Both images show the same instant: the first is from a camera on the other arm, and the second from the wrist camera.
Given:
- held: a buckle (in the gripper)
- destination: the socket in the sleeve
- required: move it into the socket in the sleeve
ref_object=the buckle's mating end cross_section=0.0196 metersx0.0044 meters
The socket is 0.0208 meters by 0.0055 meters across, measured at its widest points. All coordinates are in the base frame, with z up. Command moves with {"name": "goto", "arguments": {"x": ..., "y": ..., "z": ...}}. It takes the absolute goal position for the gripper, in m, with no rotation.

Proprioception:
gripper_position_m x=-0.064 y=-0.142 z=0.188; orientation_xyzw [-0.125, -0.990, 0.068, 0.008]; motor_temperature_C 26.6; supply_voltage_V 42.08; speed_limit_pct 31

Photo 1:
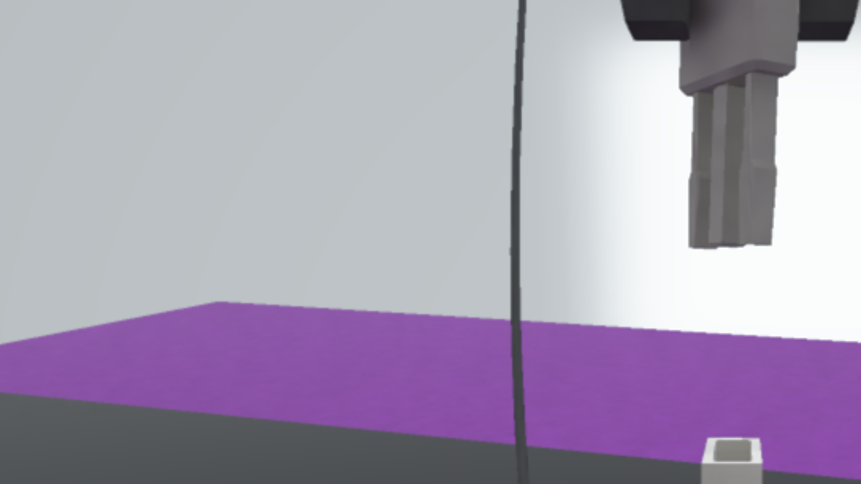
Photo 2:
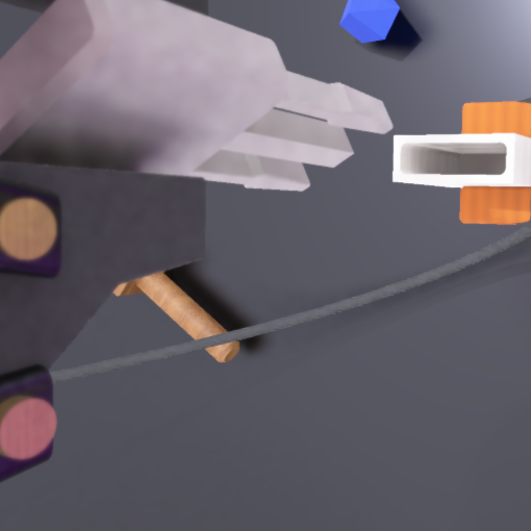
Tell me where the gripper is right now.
x=-0.064 y=-0.142 z=0.188
